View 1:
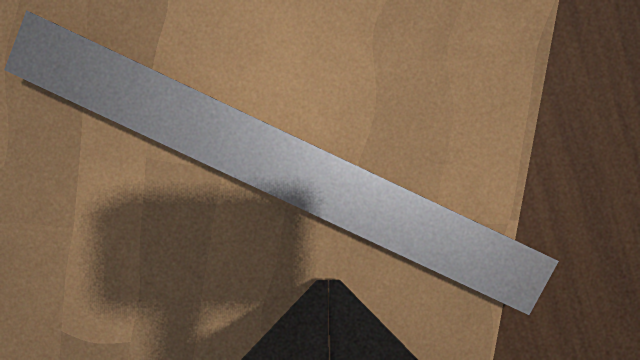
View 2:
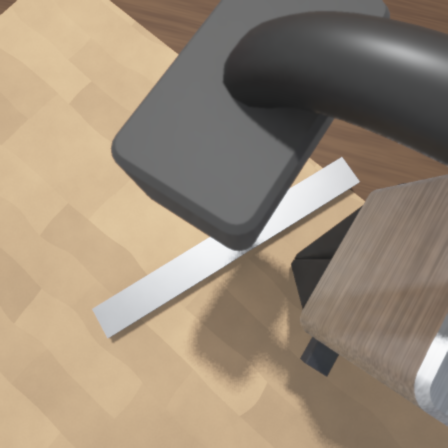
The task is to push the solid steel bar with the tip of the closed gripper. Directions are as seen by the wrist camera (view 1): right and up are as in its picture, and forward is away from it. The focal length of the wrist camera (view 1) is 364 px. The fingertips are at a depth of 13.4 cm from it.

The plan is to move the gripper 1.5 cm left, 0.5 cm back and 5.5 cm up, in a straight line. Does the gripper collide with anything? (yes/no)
yes

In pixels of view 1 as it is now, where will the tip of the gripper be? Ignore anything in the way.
[286, 139]

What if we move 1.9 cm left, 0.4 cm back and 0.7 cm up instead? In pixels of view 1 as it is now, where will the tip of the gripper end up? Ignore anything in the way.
[275, 272]
